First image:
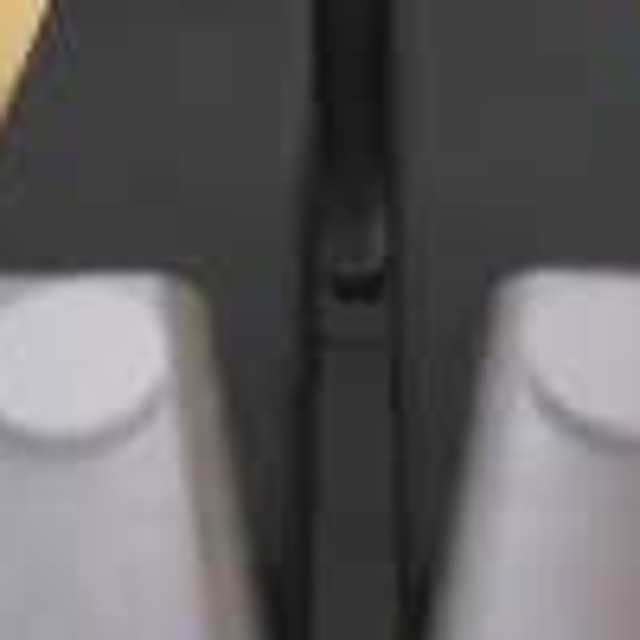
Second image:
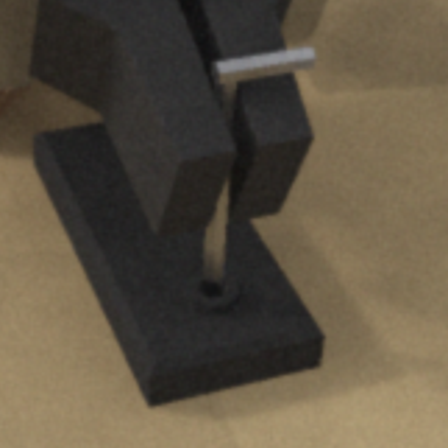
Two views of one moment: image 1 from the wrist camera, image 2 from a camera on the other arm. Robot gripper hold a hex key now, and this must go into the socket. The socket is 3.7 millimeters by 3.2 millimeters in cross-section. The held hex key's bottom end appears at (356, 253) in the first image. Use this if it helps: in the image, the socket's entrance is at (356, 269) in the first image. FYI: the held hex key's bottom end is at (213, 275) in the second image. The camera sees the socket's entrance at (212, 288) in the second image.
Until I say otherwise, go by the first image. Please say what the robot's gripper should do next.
It's lined up and straight, so guide it straight in.
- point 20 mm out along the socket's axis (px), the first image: (353, 96)
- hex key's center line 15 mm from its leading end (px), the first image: (353, 126)
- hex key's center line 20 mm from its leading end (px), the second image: (221, 158)
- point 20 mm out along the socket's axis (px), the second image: (220, 173)
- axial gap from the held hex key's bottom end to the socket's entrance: 2 mm
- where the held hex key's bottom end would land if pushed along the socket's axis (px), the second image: (212, 288)
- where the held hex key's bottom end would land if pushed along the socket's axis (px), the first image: (356, 270)
